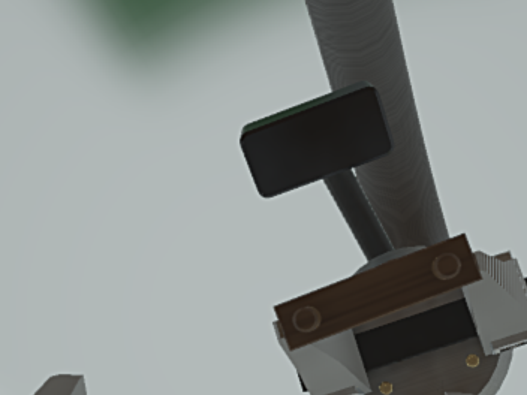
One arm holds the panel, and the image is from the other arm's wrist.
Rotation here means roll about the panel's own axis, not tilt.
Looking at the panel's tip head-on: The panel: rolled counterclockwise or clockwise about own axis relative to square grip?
Counterclockwise

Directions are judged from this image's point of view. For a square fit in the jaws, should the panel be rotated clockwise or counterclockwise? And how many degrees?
2° clockwise

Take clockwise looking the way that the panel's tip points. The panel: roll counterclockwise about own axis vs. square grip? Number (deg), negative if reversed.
-2

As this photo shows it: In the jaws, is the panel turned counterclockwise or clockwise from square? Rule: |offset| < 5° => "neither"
neither
